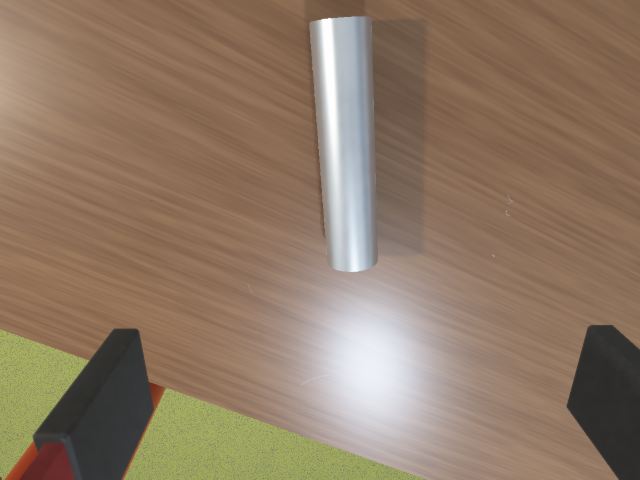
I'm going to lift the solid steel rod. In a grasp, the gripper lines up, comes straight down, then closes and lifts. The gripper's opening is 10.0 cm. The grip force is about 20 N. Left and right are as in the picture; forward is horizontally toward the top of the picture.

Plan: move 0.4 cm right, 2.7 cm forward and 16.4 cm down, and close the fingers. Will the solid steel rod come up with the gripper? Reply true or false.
true

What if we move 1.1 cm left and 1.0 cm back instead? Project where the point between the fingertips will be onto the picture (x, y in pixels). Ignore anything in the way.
[314, 402]

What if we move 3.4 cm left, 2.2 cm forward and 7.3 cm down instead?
[253, 191]

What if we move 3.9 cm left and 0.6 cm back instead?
[197, 390]

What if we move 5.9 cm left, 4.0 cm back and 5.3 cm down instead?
[190, 363]

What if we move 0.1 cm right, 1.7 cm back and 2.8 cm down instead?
[353, 353]

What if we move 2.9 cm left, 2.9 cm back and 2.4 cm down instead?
[256, 394]
